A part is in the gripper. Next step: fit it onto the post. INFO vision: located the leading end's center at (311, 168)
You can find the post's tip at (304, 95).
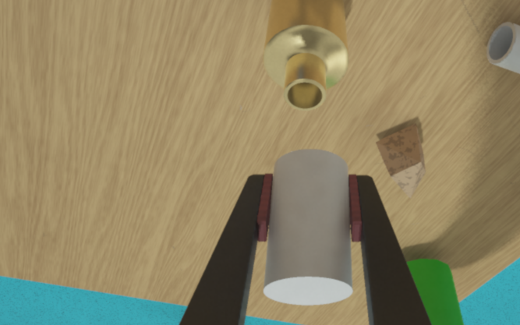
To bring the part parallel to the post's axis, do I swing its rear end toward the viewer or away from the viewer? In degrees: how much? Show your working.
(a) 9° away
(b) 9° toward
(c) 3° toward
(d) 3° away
If it were straight, the part would be seen about 50° from end-on
It's seen about 59° from end-on
Its rear end leans 59 - 50 = 9° away from the viewer, so its leading end points toward the viewer
Answer: b
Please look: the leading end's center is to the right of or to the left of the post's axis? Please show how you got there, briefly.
Leading end at (311, 168), post at (304, 95)
Gap along the axis ≈ 40.9 mm
Pushed straight on, it lands at (312, 74)
Its miss has a component of 7.0 px to the right
Scale that way ≈ 2.9 px/mm
Offset = 7.0 / 2.9 = 2.4 mm
Answer: Right
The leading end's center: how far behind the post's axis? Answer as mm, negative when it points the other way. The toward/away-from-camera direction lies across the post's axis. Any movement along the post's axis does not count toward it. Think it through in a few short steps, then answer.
Leading end at (311, 168), post at (304, 95)
Gap along the axis ≈ 40.9 mm
Pushed straight on, it lands at (312, 74)
Its miss has a component of 21.5 px toward the viewer
Scale that way ≈ 2.22 px/mm
Offset = 21.5 / 2.22 = 9.7 mm
Answer: -9.7
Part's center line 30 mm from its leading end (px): (308, 283)
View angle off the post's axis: 41°
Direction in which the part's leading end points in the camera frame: [-0.01, -0.76, 0.65]
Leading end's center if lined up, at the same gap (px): (301, 190)
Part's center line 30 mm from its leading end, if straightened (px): (309, 274)
